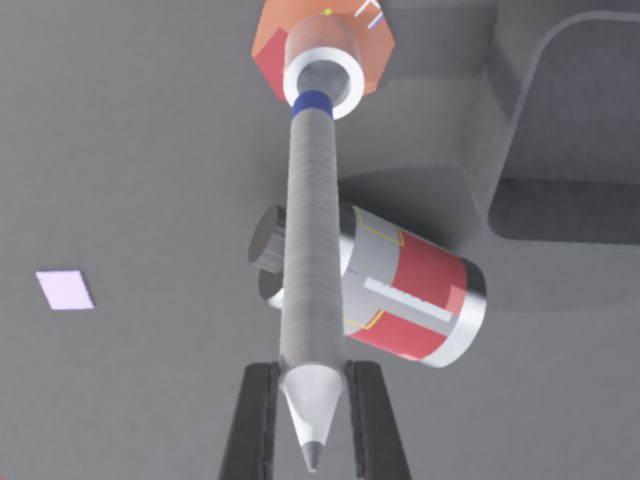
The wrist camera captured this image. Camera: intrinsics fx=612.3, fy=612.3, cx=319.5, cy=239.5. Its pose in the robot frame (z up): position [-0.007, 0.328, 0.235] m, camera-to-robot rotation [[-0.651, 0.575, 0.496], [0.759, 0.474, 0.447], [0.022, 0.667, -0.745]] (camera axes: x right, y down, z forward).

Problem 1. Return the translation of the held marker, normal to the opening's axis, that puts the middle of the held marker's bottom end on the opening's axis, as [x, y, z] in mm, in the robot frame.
[-4.5, 1.7, 0.0]
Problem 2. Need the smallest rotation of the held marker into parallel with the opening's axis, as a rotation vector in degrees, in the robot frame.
[-1, 0, 0]
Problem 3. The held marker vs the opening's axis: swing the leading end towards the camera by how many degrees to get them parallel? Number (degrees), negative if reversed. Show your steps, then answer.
If it were straight, the held marker would be seen about 30° from end-on
It's seen about 29° from end-on
Its rear end leans 30 - 29 = 1° towards the camera, so its leading end points away from the camera
Answer: 1
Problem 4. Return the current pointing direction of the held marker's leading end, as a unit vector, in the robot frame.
[-0.01, 0.01, -1.00]
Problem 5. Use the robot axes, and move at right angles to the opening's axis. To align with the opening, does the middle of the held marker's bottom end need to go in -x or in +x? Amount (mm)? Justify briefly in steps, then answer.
Move right ≈ 4.2 mm, along [-0.68, 0.74, 0.00]
Move away from the camera ≈ -2.2 mm, along [0.74, 0.68, 0.00]
x: 4.2 × -0.68 + -2.2 × 0.74 = -4.5 mm
Answer: -x, 4.5 mm
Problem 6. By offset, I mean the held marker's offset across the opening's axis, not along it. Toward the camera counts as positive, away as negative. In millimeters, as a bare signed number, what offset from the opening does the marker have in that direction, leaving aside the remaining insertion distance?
-2.2
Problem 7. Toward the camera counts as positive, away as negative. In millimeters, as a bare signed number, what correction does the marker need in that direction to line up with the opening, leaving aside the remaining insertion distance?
2.2
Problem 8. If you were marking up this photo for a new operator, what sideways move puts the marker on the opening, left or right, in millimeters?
Right, 4.2 mm
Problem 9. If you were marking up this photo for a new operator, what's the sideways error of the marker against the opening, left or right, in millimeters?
Left, 4.2 mm
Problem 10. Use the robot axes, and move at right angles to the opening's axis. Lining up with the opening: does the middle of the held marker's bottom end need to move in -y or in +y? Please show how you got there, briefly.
Move right ≈ 4.2 mm, along [-0.68, 0.74, 0.00]
Move away from the camera ≈ -2.2 mm, along [0.74, 0.68, 0.00]
y: 4.2 × 0.74 + -2.2 × 0.68 = 1.6 mm
Answer: +y
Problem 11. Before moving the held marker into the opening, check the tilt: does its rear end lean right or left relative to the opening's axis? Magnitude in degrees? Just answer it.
left, 1°
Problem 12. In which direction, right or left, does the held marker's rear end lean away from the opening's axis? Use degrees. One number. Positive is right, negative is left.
-1
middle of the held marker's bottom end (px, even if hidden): (312, 107)
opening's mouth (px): (323, 85)
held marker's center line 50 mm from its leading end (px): (312, 193)
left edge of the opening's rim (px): (296, 86)
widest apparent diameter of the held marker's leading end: 35 px
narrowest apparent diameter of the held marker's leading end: 31 px
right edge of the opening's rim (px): (351, 84)
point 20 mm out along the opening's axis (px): (325, 113)
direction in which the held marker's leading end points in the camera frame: [-0.01, -0.66, 0.75]
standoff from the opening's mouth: 11.5 mm
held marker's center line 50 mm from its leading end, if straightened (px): (315, 194)
